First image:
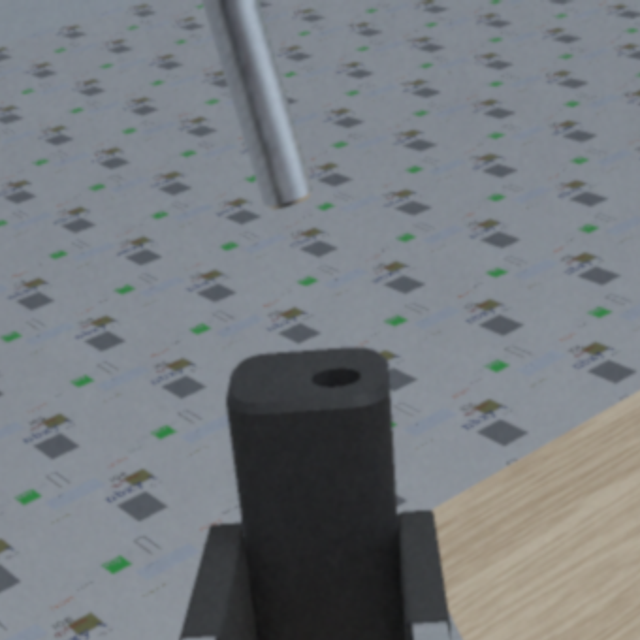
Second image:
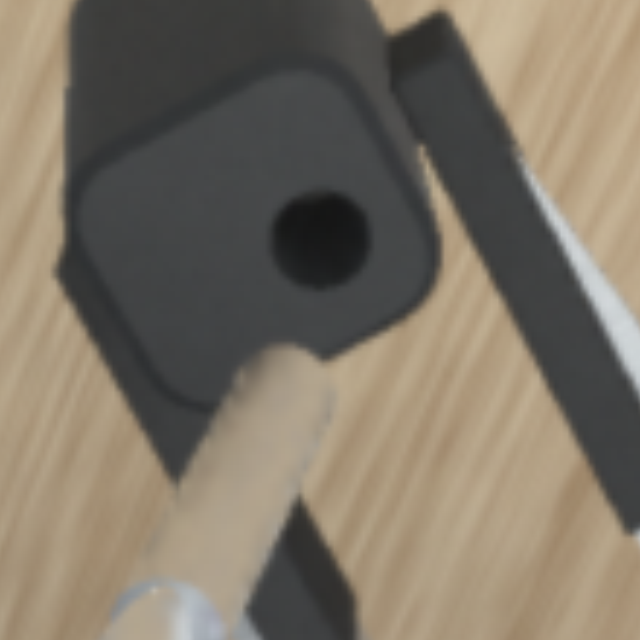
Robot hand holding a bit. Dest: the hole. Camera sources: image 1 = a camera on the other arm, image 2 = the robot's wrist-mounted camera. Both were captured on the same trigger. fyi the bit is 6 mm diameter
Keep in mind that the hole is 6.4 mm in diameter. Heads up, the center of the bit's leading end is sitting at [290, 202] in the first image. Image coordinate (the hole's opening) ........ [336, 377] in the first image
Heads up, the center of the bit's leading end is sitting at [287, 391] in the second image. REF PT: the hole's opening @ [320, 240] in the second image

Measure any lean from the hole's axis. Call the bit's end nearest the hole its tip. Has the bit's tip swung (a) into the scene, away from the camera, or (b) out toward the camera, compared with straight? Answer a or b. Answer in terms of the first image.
b

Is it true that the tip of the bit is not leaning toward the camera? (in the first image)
No

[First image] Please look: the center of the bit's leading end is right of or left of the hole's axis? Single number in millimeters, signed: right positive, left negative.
-4

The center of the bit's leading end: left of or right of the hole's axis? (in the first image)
Left

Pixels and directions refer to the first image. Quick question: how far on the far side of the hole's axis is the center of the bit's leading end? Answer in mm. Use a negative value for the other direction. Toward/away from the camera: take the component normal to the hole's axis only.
0

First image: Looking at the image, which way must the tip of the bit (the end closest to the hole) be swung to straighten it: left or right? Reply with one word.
left
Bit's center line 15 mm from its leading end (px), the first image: [250, 67]
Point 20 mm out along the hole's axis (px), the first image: [323, 216]
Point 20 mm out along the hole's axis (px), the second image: [337, 341]
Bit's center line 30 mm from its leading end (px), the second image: [184, 598]
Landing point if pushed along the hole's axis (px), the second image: [273, 276]
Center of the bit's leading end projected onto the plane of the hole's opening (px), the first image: [306, 381]
